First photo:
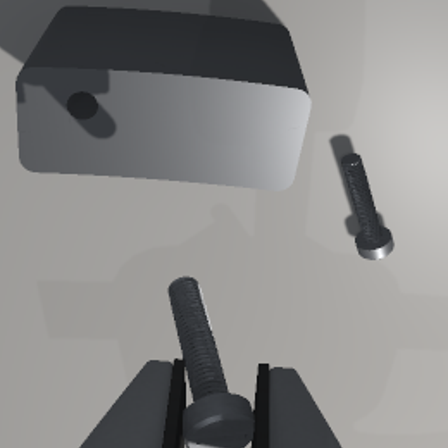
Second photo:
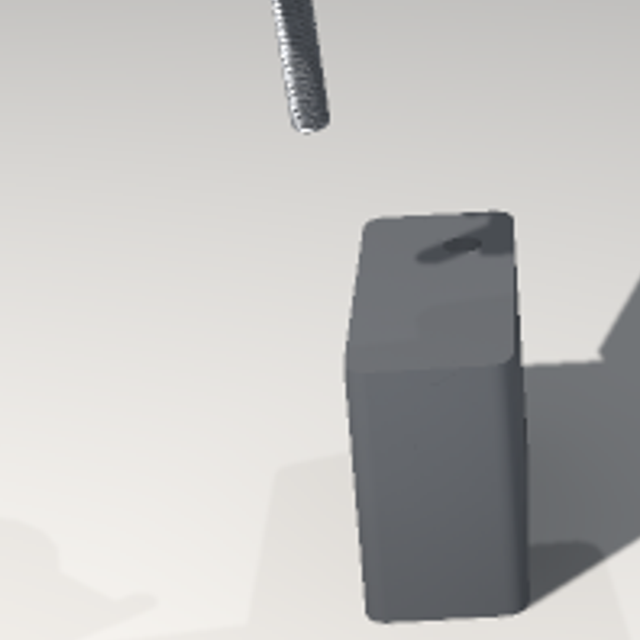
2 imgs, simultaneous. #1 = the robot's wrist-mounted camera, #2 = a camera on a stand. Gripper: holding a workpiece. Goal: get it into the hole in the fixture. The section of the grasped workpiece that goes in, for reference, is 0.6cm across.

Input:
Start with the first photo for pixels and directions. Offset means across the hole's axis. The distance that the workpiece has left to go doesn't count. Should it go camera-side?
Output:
Yes.
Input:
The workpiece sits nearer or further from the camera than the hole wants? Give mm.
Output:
Further, 17.9 mm.
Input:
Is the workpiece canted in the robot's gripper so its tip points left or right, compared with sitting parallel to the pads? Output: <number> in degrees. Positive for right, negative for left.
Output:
-15
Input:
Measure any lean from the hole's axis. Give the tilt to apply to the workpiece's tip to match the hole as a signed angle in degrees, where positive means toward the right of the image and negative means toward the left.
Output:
+11°
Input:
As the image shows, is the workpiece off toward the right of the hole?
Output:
Yes
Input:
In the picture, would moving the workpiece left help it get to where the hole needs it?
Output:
Yes
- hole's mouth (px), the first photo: (82, 105)
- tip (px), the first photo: (183, 287)
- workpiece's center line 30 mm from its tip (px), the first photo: (217, 420)
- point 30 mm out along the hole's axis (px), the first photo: (55, 184)
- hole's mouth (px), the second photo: (462, 244)
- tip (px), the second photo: (310, 123)
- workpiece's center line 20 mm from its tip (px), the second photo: (292, 6)
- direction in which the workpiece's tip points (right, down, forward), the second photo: [0.07, 0.86, 0.50]
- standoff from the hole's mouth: 30.8 mm
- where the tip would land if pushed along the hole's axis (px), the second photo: (327, 311)
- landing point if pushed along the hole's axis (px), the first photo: (187, 195)
